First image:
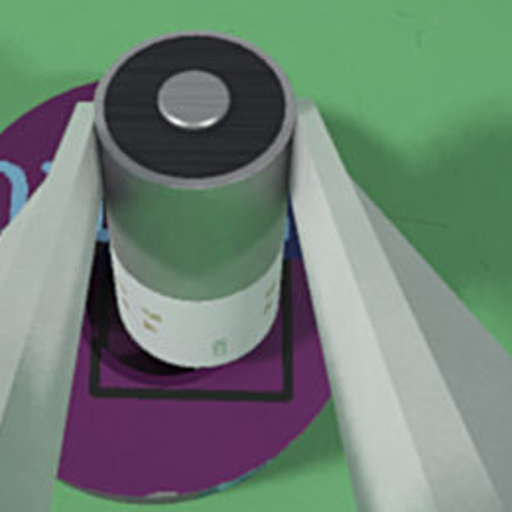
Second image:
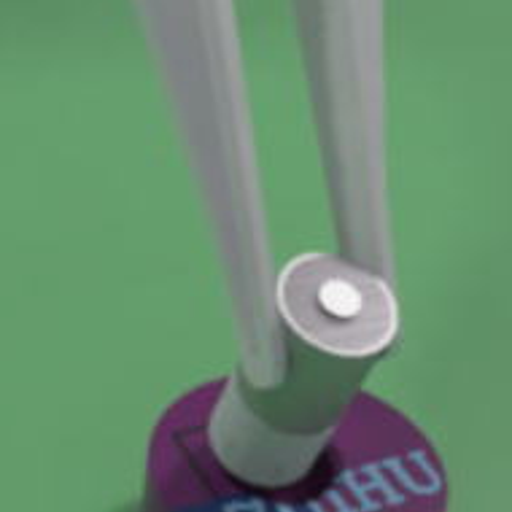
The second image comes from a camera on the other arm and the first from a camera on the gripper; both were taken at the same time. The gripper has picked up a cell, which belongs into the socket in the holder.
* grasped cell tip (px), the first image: x=198, y=294
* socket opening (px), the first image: x=165, y=292
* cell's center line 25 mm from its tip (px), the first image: x=196, y=210
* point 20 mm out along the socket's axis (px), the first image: x=164, y=263
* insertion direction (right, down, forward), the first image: [0.03, 0.34, 0.94]
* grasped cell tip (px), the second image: x=261, y=439
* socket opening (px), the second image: x=280, y=460
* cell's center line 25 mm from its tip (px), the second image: x=296, y=376
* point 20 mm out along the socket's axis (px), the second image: x=294, y=395
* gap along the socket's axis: 7 mm
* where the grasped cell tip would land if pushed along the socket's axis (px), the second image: x=257, y=460
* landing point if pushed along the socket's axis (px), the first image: x=197, y=303
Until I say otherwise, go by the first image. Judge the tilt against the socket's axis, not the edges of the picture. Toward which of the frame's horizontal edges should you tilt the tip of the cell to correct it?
Toward the top edge
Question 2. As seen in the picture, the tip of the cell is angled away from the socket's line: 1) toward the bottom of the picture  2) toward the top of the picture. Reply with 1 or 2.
1
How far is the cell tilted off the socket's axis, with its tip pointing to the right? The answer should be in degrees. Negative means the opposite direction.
1
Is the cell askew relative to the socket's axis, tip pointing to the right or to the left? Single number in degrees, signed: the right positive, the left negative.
1
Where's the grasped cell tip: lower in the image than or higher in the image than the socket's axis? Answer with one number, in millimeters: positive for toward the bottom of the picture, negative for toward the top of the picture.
2
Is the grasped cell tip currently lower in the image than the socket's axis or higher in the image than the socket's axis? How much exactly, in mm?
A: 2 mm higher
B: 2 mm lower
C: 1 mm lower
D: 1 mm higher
B
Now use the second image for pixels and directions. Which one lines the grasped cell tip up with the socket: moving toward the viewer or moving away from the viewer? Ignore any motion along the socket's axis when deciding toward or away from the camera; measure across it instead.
away
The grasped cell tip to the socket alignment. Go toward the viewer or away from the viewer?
away
